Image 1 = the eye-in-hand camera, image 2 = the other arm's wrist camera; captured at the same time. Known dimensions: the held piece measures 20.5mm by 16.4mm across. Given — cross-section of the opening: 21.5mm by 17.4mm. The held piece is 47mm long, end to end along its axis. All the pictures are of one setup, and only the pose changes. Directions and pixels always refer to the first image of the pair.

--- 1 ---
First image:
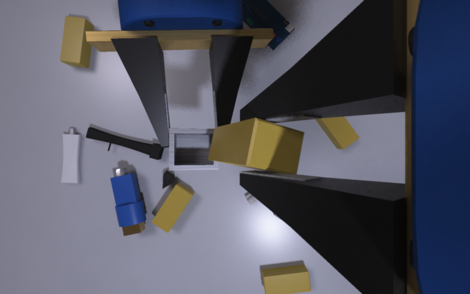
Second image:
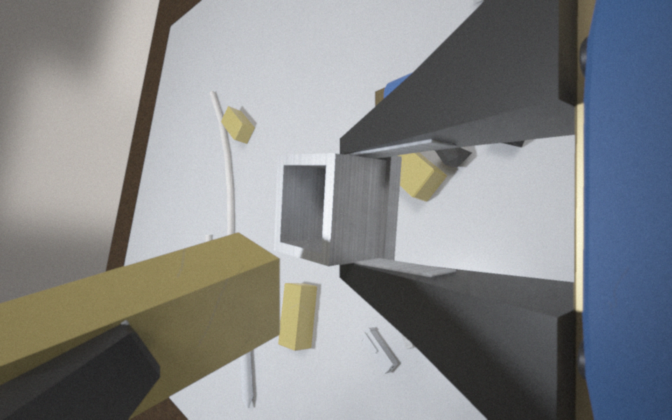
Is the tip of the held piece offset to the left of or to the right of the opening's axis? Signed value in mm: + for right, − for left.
17.9
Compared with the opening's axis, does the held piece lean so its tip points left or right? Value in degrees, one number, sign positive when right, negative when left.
-12
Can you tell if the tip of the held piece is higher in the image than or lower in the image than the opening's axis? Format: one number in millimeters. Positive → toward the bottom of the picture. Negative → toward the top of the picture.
-0.7
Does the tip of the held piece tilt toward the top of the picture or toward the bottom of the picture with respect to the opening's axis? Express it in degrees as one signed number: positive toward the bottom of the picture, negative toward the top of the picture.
0
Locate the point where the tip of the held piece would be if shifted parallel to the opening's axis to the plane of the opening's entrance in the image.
[226, 148]
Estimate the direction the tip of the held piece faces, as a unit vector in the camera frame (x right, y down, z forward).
[-0.37, 0.00, 0.93]

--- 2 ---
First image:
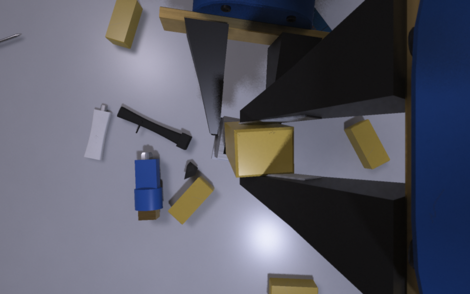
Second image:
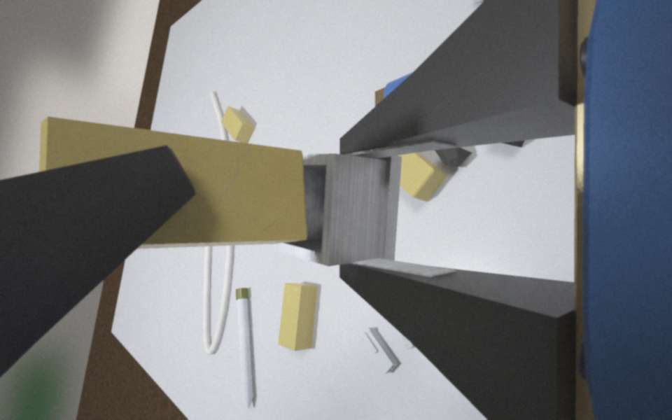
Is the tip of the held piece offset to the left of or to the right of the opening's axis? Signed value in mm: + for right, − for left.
-1.4
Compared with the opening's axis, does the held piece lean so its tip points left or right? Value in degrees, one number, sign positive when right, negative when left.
2
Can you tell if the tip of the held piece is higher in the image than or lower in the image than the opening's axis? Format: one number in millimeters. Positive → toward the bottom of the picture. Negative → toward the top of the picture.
-2.1
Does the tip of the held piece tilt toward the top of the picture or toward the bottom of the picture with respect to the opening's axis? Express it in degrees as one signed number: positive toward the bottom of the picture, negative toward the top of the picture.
-9
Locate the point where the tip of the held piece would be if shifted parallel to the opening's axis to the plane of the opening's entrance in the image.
[242, 137]
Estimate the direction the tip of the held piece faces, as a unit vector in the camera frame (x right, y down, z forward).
[-0.11, -0.15, 0.98]

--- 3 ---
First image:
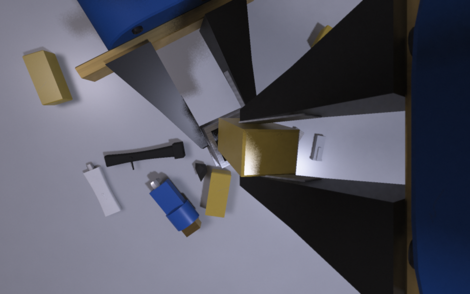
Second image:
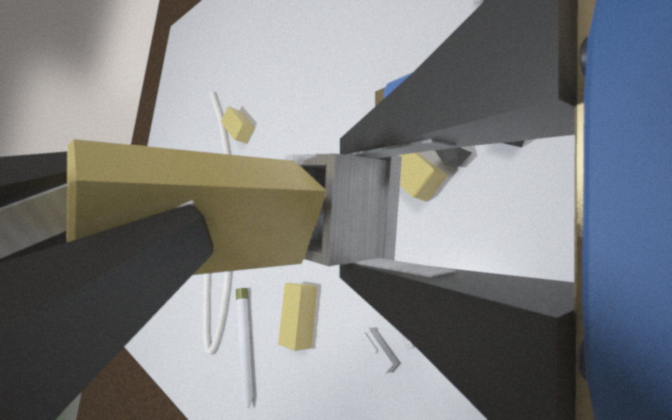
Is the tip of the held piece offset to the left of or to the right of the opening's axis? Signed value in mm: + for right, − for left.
0.2
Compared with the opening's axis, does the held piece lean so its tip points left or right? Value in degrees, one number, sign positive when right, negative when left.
-3
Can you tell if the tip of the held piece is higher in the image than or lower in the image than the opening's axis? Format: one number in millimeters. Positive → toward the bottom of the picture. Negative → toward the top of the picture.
-2.2
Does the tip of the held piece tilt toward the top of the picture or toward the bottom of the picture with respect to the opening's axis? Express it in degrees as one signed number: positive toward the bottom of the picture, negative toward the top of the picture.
-7
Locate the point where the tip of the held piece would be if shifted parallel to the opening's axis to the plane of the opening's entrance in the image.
[236, 133]
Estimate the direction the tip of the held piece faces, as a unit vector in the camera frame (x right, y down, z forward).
[-0.24, -0.19, 0.95]
